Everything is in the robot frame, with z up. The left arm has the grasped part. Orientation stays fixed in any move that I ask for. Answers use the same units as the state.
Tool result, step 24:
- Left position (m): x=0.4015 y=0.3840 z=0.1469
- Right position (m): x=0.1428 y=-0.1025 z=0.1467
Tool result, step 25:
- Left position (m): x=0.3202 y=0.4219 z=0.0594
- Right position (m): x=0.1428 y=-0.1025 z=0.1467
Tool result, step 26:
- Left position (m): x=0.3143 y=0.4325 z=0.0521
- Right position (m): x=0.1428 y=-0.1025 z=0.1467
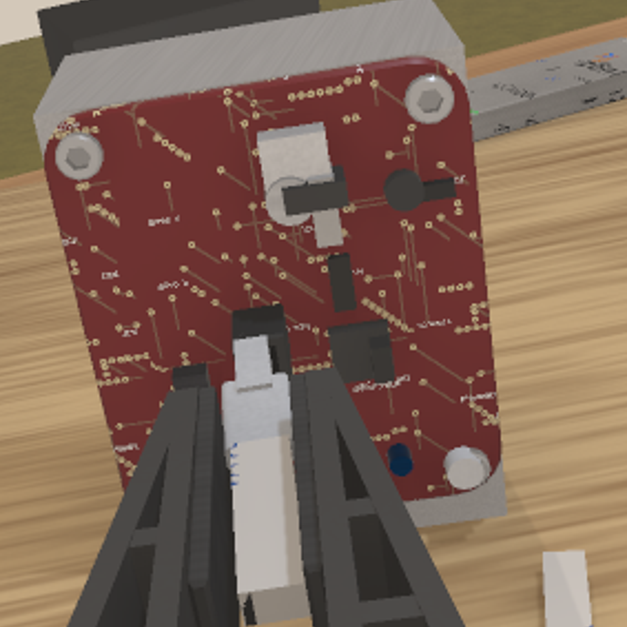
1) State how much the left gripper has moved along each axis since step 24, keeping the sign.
x=-0.0872 y=0.0485 z=-0.0948
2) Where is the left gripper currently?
x=0.3143 y=0.4325 z=0.0521
